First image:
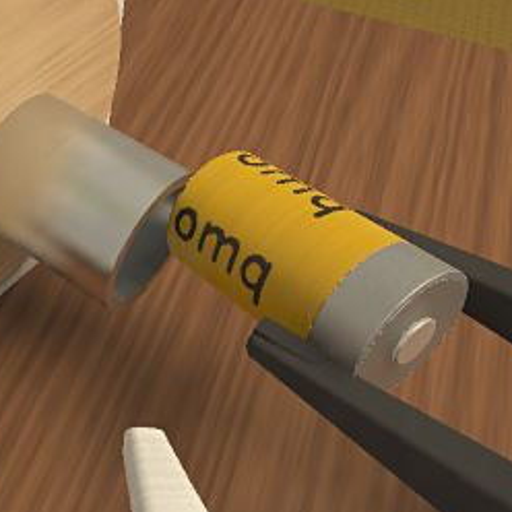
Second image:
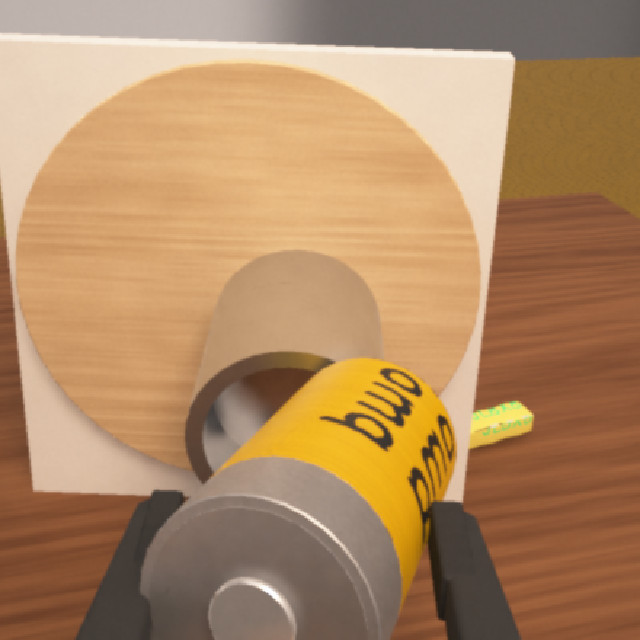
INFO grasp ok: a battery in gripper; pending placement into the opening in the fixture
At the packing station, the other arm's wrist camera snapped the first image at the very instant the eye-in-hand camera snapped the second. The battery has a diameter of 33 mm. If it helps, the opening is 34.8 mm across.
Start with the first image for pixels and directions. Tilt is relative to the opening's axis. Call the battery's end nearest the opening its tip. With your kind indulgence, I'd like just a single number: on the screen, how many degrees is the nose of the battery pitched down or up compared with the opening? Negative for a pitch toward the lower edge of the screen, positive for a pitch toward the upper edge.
+4°
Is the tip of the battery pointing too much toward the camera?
No
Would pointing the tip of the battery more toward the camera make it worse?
No
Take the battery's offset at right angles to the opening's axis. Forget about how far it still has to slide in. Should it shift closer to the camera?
Yes
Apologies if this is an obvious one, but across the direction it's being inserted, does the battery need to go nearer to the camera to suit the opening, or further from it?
nearer
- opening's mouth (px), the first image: (154, 245)
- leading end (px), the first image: (215, 209)
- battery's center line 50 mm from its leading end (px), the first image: (368, 311)
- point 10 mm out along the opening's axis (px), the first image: (185, 264)
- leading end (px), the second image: (371, 440)
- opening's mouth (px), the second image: (288, 441)
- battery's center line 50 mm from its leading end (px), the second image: (283, 574)
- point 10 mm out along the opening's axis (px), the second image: (286, 473)
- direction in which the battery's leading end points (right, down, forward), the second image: [0.31, -0.13, 0.94]
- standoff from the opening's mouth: 7.2 mm
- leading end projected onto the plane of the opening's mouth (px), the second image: (369, 418)
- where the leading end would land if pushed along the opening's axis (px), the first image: (193, 196)
